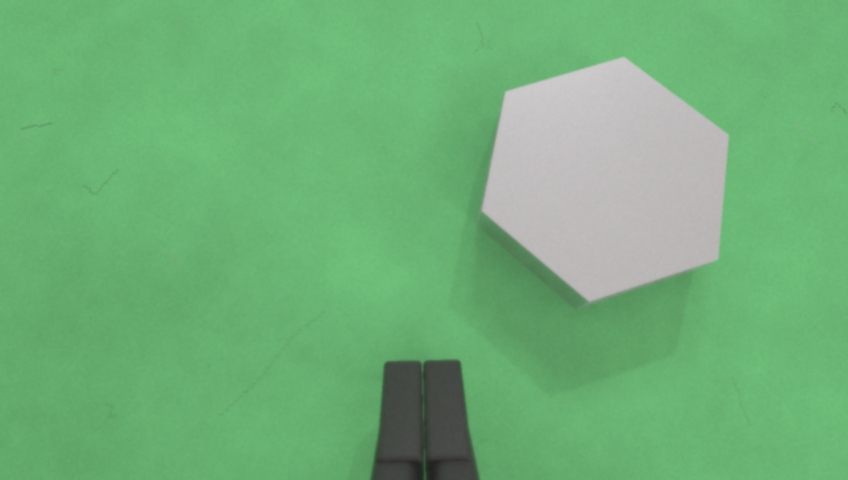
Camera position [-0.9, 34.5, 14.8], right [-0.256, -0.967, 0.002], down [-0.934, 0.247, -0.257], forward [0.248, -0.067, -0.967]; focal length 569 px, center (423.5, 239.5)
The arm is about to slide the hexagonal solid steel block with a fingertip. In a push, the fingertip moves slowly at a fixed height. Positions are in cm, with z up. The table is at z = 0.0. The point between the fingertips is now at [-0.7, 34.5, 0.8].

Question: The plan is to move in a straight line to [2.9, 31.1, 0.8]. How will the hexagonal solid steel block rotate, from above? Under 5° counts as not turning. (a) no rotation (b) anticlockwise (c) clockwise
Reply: c

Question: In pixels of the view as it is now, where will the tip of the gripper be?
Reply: [515, 206]

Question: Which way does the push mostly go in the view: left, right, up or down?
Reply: up

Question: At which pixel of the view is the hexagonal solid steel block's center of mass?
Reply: [599, 181]

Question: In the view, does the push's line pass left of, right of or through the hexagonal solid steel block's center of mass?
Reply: Left of it
